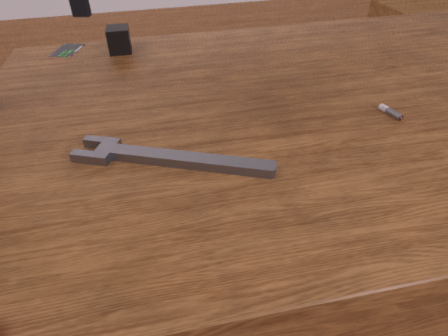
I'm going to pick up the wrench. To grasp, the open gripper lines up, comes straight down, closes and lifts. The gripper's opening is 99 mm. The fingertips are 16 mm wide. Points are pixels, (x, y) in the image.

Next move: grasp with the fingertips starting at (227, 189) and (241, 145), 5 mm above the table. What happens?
It swings in the fingers, since they grip too far from its center of mass.
